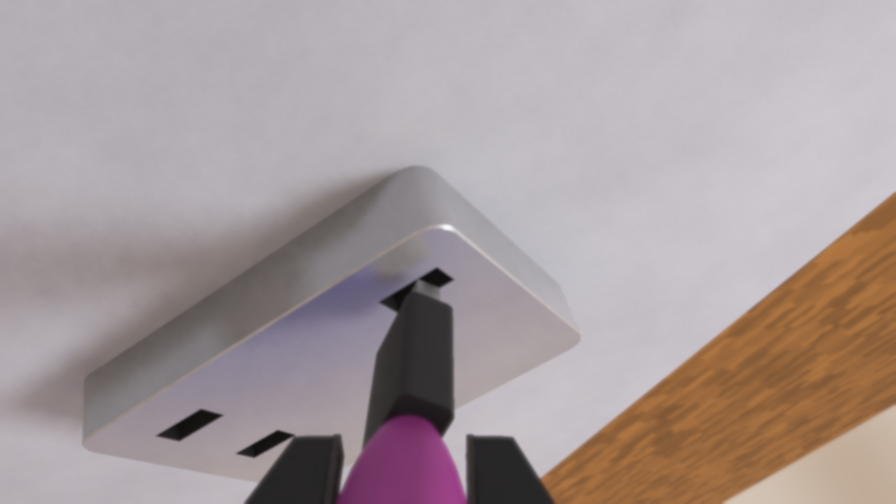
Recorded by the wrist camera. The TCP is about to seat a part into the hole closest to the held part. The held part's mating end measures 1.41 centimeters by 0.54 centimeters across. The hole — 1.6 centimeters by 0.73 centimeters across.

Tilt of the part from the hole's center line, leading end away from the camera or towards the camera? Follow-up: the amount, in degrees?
away, 28°
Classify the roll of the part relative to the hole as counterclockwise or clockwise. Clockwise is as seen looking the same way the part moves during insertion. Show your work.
Across its leading end, its midline runs from (405, 302) to (426, 310)
Matched to the hole, that would run from (409, 298) to (422, 314)
So it's rolled about 29° counterclockwise
Answer: counterclockwise
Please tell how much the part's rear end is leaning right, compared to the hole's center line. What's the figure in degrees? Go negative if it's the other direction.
-11
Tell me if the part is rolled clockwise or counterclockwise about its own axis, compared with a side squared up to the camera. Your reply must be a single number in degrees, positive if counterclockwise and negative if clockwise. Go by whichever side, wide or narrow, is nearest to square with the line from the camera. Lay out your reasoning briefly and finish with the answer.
Across its leading end, its midline runs from (405, 302) to (426, 310)
Square to the camera, that would run from (404, 306) to (427, 307)
So it's rolled about 21° clockwise
Answer: -21
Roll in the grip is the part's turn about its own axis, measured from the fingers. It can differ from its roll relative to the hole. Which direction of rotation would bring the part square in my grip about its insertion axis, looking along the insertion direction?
Counterclockwise
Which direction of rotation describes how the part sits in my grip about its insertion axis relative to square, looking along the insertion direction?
Clockwise
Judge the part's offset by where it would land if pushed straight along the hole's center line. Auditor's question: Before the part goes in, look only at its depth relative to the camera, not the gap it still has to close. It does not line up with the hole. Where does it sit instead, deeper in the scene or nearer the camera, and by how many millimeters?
Nearer the camera, 2.0 mm
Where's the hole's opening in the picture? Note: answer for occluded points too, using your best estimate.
(416, 290)
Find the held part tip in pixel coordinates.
(416, 306)
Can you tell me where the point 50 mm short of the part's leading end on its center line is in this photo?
(403, 472)
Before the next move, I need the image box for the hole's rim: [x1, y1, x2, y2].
[380, 268, 453, 312]
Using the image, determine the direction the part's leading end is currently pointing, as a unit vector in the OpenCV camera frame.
[0.00, -0.47, 0.89]
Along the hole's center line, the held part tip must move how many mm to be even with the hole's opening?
5.3 mm
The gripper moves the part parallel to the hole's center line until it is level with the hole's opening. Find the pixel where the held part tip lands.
(410, 287)
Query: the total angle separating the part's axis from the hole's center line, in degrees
30°
